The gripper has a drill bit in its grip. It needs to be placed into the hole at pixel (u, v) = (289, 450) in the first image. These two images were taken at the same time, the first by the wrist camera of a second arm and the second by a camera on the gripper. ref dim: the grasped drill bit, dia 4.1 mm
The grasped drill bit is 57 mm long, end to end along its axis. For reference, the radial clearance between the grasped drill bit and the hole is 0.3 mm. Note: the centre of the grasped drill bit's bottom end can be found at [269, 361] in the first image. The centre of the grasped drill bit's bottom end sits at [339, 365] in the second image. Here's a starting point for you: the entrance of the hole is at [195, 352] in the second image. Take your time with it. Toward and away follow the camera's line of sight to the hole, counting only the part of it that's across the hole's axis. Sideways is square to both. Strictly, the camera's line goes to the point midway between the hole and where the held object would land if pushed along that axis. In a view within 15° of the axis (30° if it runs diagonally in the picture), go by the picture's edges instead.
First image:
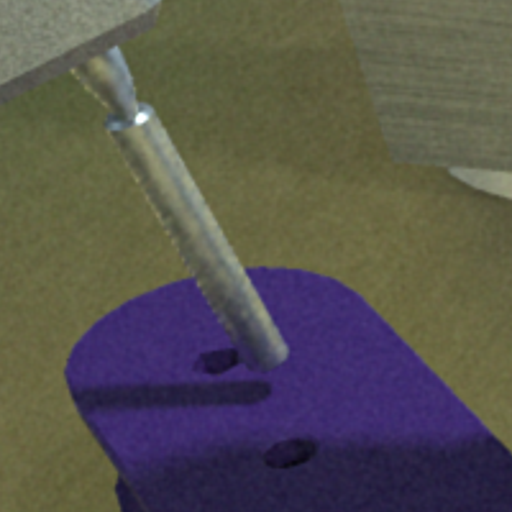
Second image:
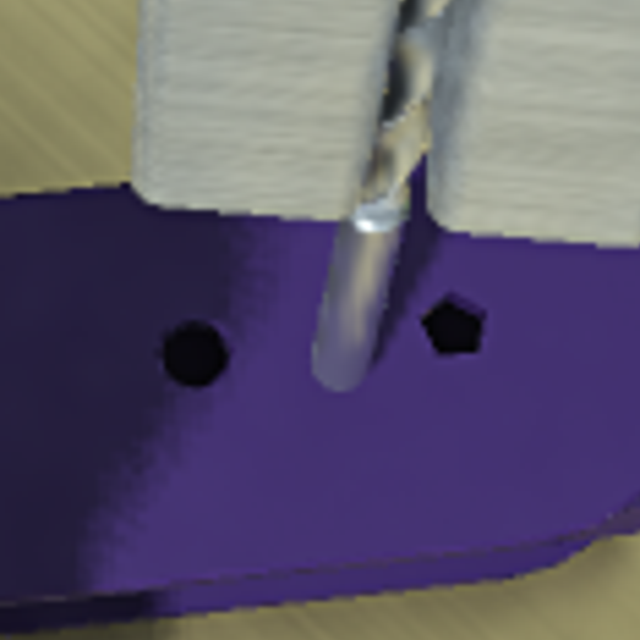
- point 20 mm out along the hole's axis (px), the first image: [220, 252]
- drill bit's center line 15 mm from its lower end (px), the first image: [189, 223]
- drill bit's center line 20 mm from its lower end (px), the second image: [367, 239]
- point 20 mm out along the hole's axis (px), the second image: [206, 278]
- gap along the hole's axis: 3.4 mm
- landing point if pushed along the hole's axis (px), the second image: [335, 377]
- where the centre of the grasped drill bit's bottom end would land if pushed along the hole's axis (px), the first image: [279, 392]
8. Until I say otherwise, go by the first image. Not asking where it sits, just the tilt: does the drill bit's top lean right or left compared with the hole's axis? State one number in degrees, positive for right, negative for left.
-9.8
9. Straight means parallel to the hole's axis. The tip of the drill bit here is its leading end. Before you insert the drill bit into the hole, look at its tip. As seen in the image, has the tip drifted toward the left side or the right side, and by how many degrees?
The right side, 9.8 degrees
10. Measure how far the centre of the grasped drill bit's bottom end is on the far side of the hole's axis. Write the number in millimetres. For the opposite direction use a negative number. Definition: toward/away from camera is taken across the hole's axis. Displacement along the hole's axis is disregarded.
+9.9
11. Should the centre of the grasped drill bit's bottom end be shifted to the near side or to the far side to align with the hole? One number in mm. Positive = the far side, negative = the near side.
-9.9
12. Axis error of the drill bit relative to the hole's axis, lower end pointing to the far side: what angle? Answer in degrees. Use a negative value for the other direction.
+0.2
